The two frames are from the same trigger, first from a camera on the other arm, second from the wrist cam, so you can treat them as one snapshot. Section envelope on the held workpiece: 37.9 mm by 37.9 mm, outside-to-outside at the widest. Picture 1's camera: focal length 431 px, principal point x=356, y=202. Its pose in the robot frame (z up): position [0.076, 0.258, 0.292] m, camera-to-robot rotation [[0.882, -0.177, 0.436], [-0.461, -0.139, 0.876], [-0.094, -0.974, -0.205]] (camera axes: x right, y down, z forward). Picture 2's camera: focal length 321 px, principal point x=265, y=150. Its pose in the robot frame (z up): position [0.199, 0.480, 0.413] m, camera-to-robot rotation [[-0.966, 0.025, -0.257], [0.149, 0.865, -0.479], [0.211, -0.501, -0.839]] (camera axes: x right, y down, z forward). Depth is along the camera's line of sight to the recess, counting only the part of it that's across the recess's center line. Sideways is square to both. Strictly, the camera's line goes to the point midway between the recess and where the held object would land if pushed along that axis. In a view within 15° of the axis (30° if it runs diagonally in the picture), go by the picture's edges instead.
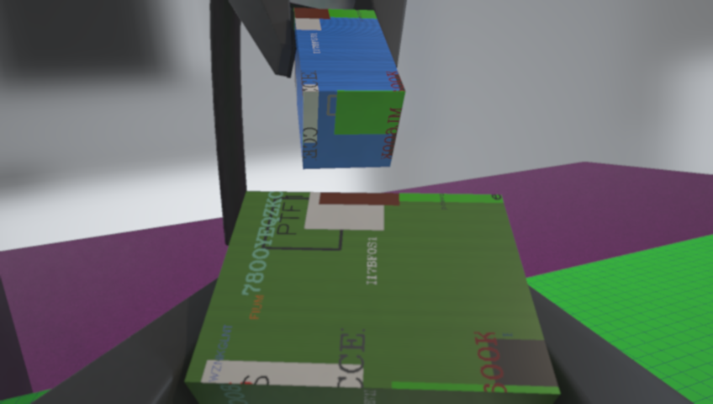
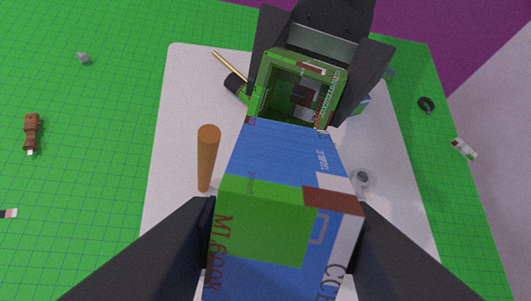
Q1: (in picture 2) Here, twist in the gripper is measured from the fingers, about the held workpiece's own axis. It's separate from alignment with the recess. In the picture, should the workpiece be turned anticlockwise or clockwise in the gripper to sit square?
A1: anticlockwise
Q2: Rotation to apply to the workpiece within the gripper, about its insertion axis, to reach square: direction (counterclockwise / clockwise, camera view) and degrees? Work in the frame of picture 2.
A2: counterclockwise, 11°
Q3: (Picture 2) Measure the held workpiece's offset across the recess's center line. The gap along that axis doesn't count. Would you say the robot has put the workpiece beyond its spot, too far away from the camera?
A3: Yes
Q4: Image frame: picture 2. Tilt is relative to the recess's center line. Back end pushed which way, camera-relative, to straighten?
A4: Away from the camera.
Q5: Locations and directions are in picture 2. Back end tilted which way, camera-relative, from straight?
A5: Toward the camera.
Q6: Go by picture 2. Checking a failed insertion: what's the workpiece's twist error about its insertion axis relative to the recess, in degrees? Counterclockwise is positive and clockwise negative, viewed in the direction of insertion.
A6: 6°
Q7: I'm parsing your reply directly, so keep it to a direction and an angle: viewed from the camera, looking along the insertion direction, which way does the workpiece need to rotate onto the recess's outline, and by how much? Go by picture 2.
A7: clockwise 6°
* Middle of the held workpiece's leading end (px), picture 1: x=351, y=133
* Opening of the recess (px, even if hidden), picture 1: x=371, y=262
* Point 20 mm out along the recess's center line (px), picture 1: x=372, y=208
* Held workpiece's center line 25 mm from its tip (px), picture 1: x=343, y=97
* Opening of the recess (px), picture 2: x=290, y=104
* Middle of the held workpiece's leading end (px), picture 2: x=279, y=160
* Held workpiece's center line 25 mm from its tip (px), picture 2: x=278, y=185
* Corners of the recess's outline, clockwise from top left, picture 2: x=272, y=66, x=330, y=86, x=308, y=141, x=255, y=121
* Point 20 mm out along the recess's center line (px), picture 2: x=285, y=112
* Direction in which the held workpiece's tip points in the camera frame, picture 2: [0.05, -0.37, 0.93]
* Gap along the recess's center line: 70 mm
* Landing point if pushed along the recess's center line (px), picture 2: x=299, y=120
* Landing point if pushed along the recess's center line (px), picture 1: x=339, y=278
